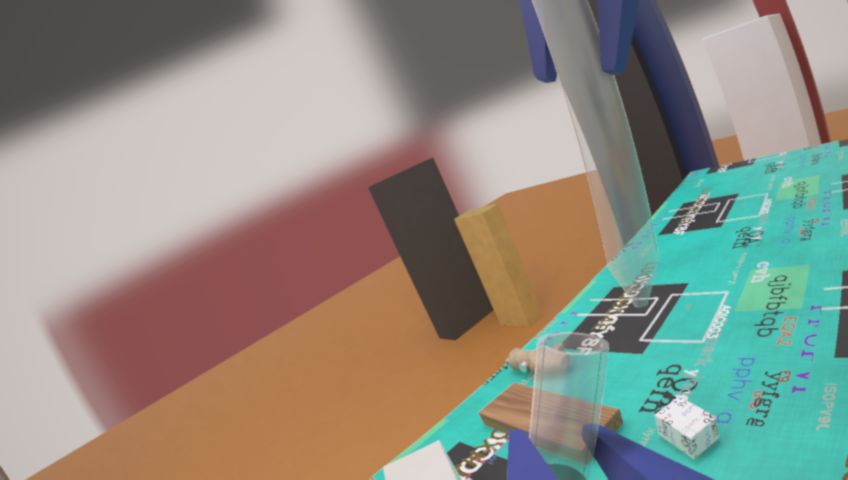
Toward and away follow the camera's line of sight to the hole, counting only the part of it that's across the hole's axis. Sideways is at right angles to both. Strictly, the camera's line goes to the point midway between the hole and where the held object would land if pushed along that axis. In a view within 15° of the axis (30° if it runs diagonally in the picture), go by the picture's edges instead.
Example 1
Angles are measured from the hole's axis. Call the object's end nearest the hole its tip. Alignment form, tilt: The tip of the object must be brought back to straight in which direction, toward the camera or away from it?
The tip must be brought back 7° toward the camera.
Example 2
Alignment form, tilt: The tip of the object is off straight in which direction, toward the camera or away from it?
The tip is off straight by 7° away from the camera.
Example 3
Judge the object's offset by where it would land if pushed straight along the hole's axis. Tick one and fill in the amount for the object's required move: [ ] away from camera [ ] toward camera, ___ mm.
Toward camera, 13.4 mm
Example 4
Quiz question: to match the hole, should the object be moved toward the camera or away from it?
Toward it
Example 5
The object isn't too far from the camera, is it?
Yes, it is.
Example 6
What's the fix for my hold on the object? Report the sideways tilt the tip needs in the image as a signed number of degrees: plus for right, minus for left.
-15°
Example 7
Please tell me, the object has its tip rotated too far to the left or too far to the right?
Too far to the right.
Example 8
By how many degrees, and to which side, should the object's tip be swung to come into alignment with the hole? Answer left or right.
15 degrees, left
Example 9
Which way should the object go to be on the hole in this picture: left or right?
left
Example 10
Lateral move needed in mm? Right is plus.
-17.4 mm
